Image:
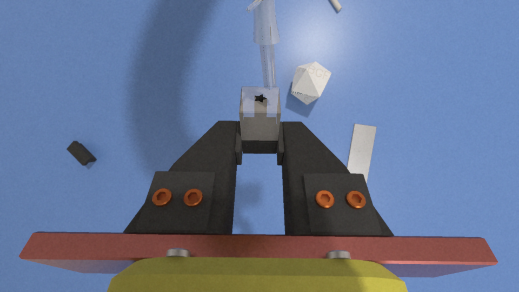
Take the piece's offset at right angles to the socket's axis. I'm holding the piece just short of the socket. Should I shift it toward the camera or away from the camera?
I should shift it away from the camera.
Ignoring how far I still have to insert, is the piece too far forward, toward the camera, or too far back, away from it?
It's too far forward.
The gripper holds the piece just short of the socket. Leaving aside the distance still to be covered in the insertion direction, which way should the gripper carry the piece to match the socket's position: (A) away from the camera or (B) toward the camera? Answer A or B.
A
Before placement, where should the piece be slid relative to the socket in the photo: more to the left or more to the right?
It should be slid more to the left.
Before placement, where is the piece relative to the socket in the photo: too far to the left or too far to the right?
It's too far to the right.
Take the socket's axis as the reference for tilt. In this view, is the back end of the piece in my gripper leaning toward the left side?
Yes
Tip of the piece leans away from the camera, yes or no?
No
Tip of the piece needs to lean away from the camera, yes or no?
Yes
